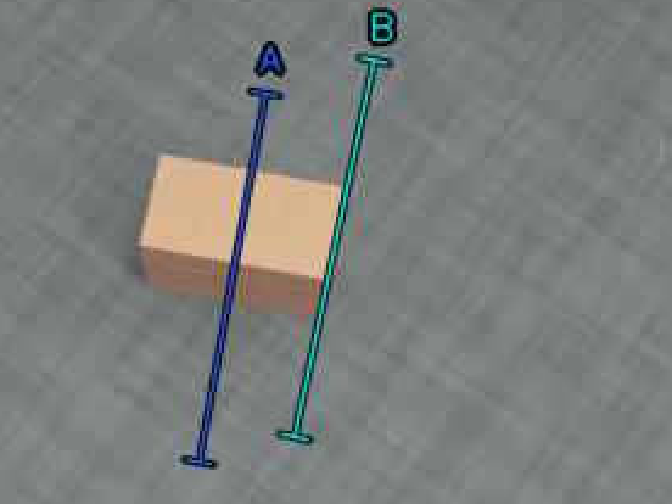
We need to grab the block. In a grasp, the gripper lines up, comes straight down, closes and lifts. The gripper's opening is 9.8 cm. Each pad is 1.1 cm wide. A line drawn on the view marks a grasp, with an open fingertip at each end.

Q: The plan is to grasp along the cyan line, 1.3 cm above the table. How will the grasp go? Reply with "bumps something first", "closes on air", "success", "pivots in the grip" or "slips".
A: success
